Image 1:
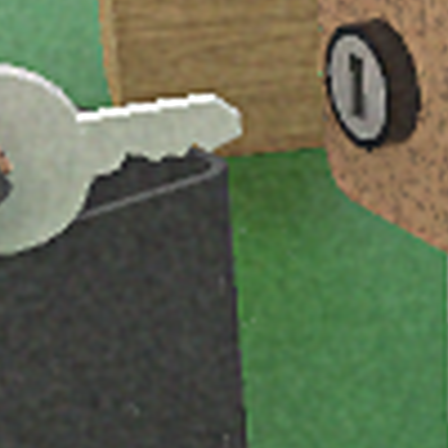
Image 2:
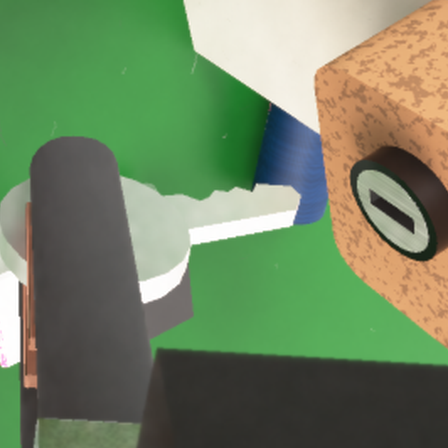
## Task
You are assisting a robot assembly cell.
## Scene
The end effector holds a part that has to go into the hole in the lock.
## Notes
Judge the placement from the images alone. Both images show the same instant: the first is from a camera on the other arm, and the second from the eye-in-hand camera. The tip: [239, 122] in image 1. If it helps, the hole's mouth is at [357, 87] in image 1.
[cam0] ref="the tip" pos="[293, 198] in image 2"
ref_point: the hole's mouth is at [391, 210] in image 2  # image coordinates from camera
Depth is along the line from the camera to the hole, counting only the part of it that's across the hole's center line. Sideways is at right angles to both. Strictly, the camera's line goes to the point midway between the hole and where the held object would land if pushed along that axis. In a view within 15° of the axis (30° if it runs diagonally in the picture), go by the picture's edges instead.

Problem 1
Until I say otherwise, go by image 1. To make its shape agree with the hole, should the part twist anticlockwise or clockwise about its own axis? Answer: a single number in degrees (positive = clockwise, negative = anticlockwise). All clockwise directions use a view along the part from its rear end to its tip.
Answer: -1

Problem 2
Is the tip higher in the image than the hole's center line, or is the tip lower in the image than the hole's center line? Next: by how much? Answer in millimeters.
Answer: 1.2 mm lower

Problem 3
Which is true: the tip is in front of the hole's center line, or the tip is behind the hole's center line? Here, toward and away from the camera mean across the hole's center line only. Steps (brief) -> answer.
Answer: Image 1: tip at [239, 122], hole at [357, 87]
Image 2: tip at [293, 198], hole at [391, 210]
Let g be the gap along the axis, d the offset away from image 1's camera, and s the offset downward in image 1
s ≈ 1.2 mm
In image 1 it looks 16.7 mm out along the axis: 0.87 g + 0.49 d = 16.7
In image 2 it looks -8.9 mm across the axis (down is positive): -0.83 d - 0.56 s = -8.9
Solving: g = 13.6 mm, d = 9.9 mm
Answer: behind

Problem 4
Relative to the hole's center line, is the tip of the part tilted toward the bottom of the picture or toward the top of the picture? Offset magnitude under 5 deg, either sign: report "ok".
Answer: ok

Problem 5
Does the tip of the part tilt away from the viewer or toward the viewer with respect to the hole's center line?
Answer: toward

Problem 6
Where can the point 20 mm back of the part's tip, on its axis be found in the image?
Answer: [90, 145]

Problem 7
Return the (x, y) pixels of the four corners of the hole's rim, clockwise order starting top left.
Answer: [349, 53], [362, 58], [365, 122], [352, 116]

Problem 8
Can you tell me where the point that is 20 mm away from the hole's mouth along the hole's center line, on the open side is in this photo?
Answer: [224, 115]

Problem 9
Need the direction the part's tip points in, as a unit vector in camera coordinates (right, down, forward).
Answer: [0.96, -0.17, 0.21]

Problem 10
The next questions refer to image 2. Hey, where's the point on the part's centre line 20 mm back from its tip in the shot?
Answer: [175, 219]

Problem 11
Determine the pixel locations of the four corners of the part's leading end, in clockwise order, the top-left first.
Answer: [290, 186], [301, 195], [296, 210], [286, 201]

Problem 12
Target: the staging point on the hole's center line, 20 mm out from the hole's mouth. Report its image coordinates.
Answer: [286, 279]

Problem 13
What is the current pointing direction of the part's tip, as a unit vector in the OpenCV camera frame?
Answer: [0.93, -0.12, 0.34]

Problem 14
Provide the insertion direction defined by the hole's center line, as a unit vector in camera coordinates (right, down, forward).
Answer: [0.85, -0.48, 0.20]

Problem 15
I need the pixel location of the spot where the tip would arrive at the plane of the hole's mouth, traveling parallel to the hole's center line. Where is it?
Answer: [365, 153]

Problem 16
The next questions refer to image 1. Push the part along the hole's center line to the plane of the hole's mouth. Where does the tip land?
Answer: [325, 103]

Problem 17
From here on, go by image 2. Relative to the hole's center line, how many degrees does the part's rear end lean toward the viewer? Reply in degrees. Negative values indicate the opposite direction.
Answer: +15

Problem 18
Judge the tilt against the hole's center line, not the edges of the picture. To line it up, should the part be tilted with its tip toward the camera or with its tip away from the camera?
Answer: Tilt it 15° with its tip toward the camera.
